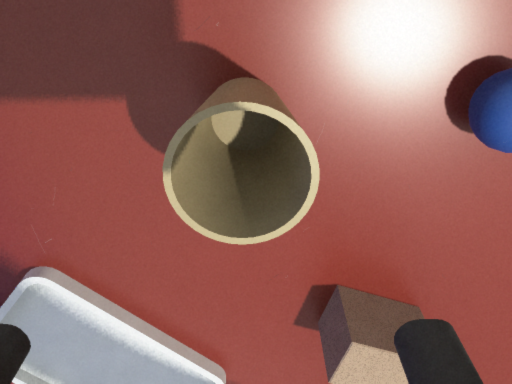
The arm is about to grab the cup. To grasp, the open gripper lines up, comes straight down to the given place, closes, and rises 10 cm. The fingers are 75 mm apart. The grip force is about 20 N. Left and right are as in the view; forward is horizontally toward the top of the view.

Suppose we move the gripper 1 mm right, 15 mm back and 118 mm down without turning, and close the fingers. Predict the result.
It's held firmly, and lifts cleanly.

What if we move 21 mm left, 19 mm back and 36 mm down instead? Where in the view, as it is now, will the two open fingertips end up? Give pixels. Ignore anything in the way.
(28, 296) and (280, 293)
